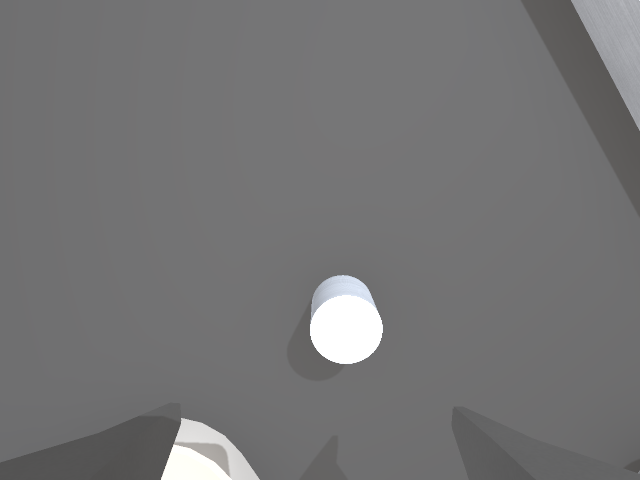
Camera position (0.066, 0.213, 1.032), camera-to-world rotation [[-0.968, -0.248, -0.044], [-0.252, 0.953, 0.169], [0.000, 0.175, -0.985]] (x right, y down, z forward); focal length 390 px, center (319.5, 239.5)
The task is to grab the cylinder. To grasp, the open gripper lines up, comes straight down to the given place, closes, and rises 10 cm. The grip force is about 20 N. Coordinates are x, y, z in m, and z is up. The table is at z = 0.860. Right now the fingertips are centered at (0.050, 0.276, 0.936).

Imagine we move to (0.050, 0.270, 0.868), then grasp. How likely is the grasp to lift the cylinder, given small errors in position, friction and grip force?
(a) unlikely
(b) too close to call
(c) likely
c

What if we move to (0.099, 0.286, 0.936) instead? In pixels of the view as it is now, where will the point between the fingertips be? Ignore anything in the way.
(131, 407)
